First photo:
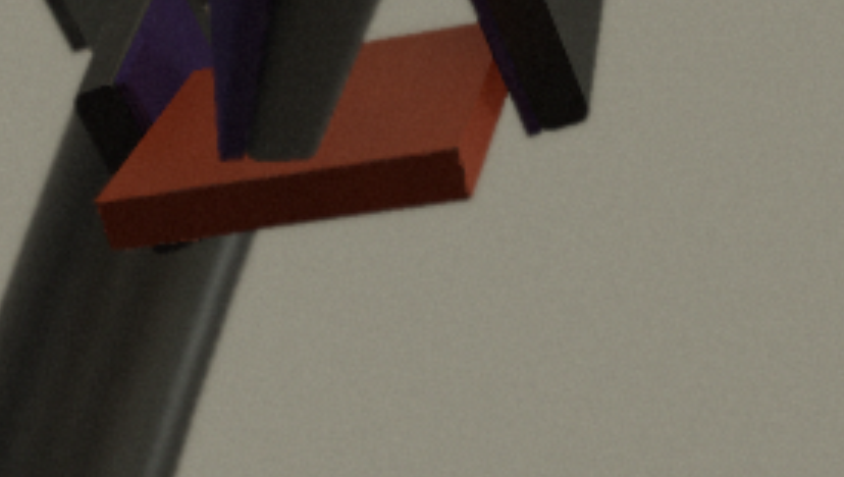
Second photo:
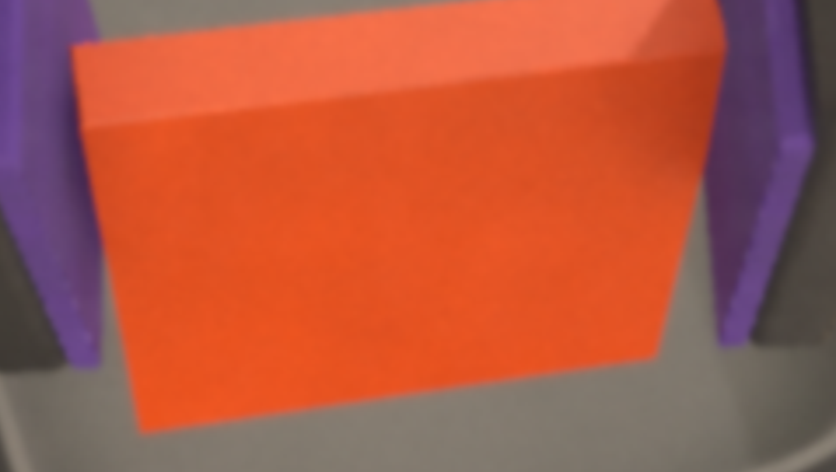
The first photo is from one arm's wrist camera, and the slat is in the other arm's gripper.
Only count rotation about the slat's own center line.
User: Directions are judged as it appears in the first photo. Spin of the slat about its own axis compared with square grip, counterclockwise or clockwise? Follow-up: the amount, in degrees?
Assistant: 8° clockwise
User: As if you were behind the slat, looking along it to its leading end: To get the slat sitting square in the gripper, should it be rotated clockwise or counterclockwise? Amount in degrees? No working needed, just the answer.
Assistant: 8° clockwise
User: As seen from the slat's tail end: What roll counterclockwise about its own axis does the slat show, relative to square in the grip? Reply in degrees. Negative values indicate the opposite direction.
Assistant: 8
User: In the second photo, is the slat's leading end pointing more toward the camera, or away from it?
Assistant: Away
